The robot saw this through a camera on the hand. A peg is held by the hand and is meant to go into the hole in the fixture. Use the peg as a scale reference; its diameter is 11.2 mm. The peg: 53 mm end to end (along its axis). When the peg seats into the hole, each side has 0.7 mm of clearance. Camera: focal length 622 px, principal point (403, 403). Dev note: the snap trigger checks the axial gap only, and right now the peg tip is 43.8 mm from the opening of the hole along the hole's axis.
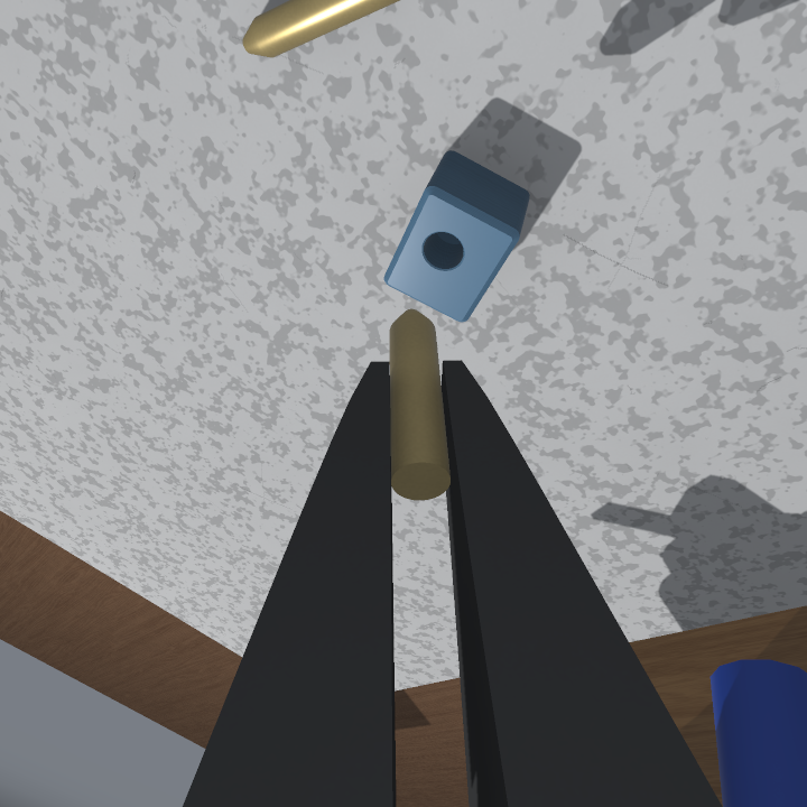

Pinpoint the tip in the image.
(411, 316)
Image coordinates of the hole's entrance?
(443, 251)
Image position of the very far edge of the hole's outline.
(436, 267)
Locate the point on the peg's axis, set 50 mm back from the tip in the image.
(420, 470)
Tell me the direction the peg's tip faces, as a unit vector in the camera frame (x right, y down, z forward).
[-0.02, -0.69, 0.72]
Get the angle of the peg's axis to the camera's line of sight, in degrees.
36 degrees
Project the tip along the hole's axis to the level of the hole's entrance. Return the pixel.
(447, 233)
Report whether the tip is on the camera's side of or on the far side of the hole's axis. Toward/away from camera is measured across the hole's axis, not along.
Camera's side
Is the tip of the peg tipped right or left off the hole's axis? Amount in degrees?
Left, 15 degrees
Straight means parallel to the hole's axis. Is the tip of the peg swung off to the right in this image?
No.
